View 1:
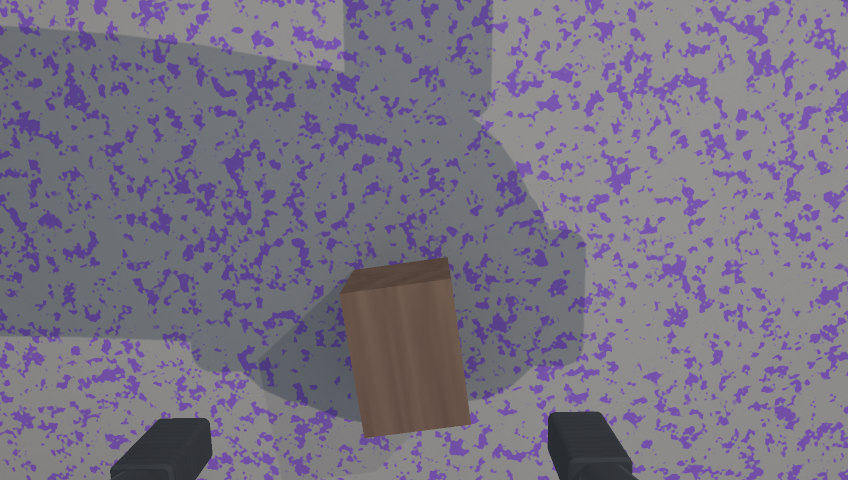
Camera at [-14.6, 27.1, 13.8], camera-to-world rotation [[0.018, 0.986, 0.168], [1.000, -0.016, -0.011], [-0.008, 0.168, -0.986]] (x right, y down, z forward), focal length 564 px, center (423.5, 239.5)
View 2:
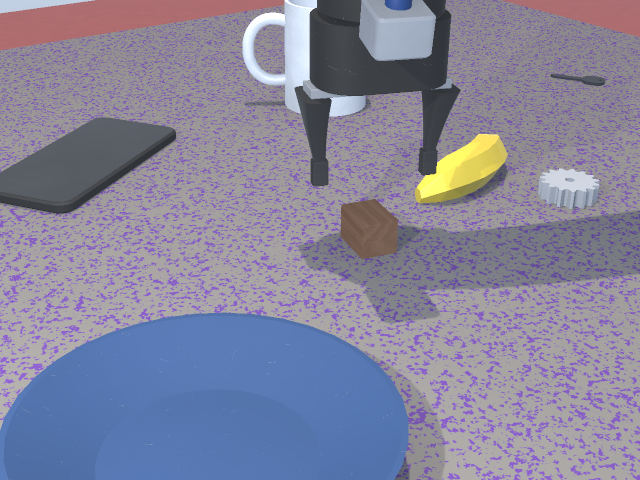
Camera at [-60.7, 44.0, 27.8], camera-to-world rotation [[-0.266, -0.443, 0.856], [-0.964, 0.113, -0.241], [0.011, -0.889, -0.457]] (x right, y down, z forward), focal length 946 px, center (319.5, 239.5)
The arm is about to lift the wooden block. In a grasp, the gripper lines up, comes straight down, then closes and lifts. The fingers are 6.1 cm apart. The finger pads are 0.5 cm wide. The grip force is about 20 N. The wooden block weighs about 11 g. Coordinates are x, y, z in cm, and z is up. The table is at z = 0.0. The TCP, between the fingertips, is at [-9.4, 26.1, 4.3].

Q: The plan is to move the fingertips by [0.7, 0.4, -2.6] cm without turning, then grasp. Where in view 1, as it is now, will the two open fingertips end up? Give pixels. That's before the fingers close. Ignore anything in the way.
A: [276, 407] and [542, 403]

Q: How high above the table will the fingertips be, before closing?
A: 1.7 cm

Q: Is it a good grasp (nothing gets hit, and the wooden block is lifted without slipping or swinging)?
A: Yes.

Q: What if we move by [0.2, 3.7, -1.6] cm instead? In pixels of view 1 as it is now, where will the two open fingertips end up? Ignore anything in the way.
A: [416, 407] and [708, 402]

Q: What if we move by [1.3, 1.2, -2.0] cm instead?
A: [304, 445] and [581, 440]

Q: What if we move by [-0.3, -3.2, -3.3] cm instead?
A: [128, 357] and [383, 352]

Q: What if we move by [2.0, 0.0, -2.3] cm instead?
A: [257, 465] and [524, 461]
